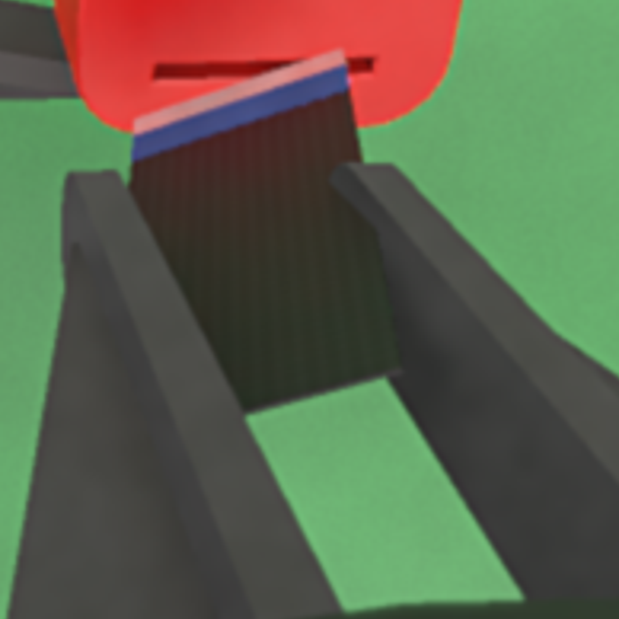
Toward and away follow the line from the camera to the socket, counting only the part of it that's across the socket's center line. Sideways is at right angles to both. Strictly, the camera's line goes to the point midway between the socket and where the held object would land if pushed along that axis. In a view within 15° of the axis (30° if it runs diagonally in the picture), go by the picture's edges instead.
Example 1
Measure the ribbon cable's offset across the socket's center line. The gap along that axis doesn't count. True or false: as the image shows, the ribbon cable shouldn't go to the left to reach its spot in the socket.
True
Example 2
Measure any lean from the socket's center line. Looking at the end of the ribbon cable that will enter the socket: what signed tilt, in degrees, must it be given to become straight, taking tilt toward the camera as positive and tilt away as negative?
15°
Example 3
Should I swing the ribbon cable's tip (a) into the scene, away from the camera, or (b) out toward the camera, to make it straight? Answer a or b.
b
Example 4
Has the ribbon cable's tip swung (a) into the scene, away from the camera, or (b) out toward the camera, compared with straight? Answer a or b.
a
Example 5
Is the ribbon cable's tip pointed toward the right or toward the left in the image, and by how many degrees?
Toward the right, 7°
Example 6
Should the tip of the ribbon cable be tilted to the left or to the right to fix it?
The tip should be tilted to the left.
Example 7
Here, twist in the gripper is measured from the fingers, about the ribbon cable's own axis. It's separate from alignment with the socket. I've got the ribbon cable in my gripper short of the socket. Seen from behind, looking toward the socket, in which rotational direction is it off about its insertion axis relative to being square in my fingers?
Counter-clockwise
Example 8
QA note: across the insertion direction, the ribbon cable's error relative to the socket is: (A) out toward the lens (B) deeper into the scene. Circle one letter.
A
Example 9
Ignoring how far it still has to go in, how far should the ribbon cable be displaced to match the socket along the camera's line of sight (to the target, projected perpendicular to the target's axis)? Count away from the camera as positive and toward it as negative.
+2 mm
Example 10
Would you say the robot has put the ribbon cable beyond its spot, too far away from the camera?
No
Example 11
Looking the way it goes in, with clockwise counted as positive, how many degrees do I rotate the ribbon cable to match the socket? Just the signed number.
+24
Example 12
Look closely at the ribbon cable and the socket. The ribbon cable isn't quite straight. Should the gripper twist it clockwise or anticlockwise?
clockwise
